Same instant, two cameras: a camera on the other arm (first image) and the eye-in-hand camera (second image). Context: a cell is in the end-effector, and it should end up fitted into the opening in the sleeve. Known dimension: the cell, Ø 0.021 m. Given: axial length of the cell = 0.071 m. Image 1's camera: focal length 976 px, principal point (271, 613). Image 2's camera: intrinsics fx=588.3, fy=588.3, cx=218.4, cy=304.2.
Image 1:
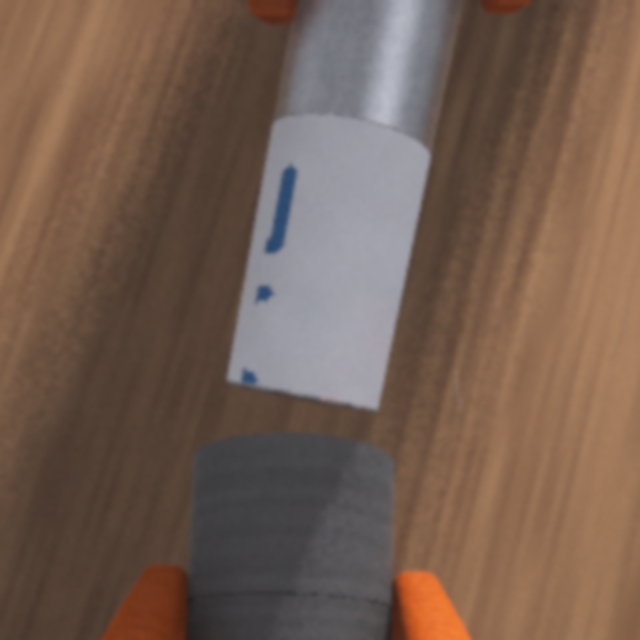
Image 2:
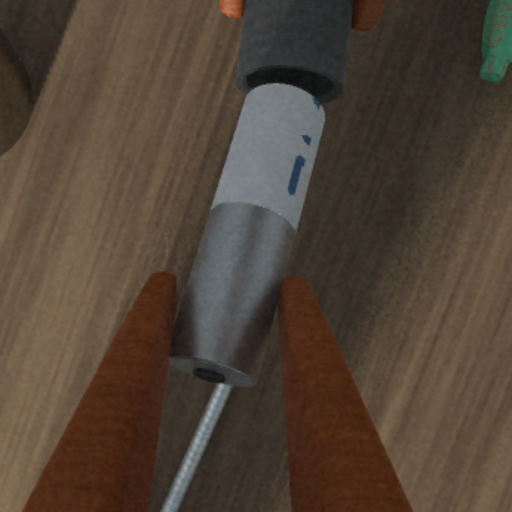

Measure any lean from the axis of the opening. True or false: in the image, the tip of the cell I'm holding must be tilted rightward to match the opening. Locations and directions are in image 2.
False
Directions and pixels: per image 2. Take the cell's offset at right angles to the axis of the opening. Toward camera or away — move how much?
4.9 mm away from the camera.
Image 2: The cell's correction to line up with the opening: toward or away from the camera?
Away
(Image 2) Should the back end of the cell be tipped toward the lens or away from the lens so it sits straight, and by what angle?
Away from the lens, 19°
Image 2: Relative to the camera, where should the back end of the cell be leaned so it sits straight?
Away from the camera
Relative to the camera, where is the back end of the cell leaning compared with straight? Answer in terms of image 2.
Toward the camera
